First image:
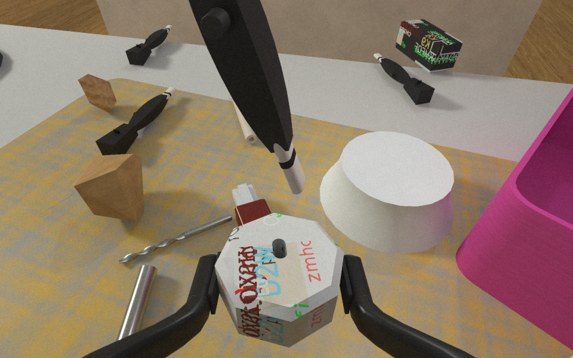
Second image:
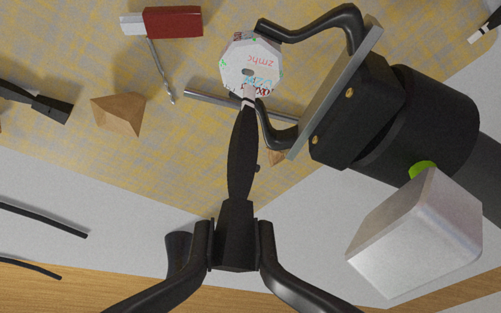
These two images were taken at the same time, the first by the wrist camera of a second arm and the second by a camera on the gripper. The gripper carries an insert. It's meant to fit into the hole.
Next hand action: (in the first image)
Swing the insert's tail end 19° right and 4° farther from the camera, pivoting on its leading end. Turn it 20° counterclockwise, as seen from its tail end. Move the insert 4 mm left. Then push it straight in.

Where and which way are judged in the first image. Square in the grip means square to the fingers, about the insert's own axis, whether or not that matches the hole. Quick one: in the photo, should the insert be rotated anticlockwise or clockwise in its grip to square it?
It should be rotated anticlockwise in its grip.

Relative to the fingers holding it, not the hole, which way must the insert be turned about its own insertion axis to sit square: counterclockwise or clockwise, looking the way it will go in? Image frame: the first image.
Counterclockwise

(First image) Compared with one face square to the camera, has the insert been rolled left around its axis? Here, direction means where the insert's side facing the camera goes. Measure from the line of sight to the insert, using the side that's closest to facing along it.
yes
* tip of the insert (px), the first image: (298,185)
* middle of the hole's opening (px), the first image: (279,248)
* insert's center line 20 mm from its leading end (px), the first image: (271,116)
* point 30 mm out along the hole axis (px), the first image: (282,163)
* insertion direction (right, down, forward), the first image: [-0.04, 0.78, 0.62]
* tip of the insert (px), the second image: (250,87)
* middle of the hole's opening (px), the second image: (247,72)
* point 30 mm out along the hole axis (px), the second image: (247,101)
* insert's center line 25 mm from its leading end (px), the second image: (245,130)
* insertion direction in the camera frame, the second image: [0.00, -0.67, 0.74]
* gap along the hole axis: 24 mm
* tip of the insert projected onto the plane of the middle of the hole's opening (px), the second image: (250,65)
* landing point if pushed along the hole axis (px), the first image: (293,248)
